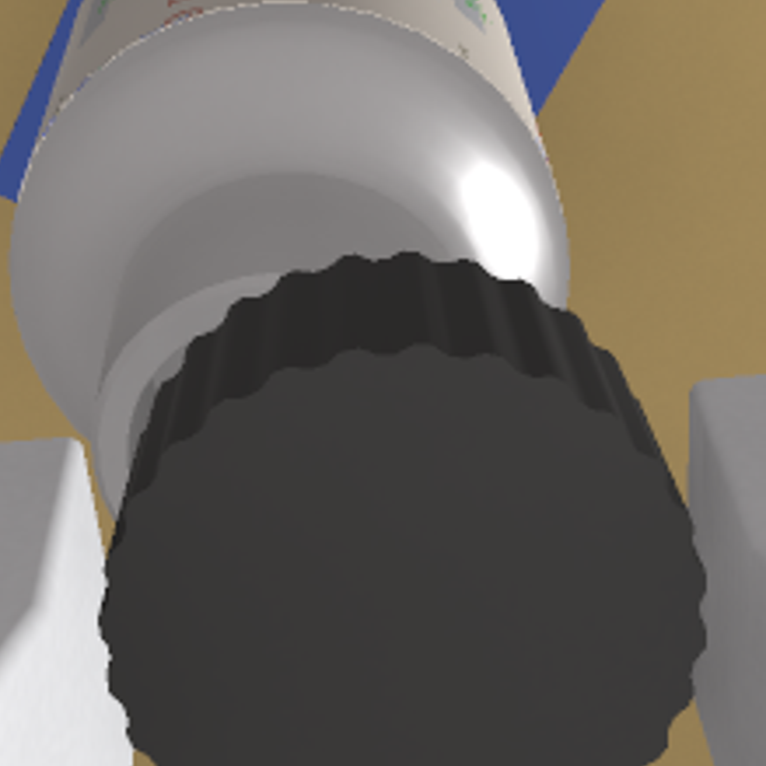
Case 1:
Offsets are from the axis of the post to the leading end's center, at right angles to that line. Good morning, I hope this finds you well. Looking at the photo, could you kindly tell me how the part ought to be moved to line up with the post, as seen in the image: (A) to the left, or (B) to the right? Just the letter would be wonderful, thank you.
A
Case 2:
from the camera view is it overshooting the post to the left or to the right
to the right
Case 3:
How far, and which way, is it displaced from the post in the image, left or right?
6.8 mm right
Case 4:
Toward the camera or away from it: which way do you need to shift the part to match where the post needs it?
Away
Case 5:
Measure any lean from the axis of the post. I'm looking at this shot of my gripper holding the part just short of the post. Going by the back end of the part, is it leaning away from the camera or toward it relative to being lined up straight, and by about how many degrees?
Toward the camera, 9.6°
